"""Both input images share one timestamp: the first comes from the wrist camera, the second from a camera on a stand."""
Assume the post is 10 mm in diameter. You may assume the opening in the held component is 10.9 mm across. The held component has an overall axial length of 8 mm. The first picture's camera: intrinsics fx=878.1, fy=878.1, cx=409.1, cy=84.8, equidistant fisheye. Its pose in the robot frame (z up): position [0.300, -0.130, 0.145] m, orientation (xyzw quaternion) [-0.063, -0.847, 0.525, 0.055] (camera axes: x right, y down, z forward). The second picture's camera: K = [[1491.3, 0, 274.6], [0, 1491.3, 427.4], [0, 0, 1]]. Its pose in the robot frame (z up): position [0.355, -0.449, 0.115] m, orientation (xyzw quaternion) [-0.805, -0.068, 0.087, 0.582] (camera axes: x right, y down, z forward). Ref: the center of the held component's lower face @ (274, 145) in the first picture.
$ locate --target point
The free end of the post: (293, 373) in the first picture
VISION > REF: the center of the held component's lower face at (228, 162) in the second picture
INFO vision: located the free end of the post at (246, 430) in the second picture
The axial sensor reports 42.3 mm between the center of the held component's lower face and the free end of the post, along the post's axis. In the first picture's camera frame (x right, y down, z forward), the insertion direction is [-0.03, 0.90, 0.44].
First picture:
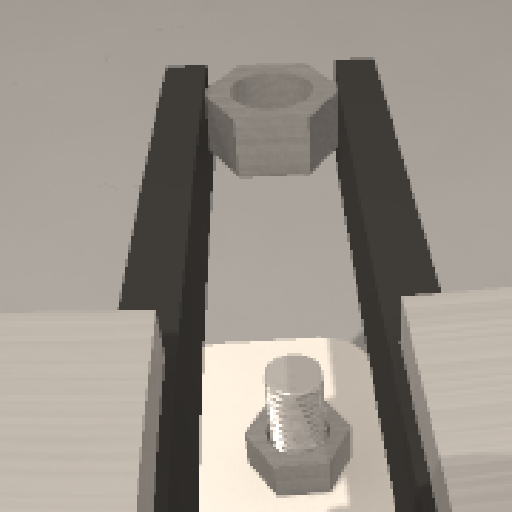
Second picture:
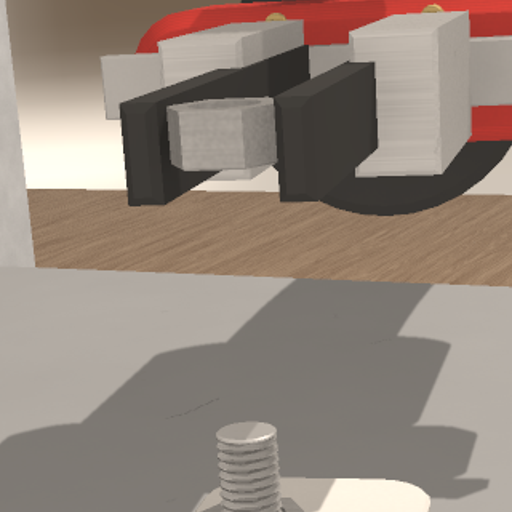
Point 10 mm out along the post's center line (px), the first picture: (289, 328)
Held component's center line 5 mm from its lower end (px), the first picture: (272, 113)
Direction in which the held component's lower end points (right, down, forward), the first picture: [-0.03, 0.90, 0.44]
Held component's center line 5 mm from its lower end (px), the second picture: (226, 128)
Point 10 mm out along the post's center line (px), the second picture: (241, 369)
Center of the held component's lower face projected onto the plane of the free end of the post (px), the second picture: (248, 432)
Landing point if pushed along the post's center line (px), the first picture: (289, 369)
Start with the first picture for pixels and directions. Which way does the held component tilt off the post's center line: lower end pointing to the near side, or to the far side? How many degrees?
0°
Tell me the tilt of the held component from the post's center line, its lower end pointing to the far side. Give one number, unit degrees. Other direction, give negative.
0
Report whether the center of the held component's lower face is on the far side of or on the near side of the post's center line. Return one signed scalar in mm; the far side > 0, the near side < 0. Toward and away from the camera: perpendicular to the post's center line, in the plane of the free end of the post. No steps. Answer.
+1.0
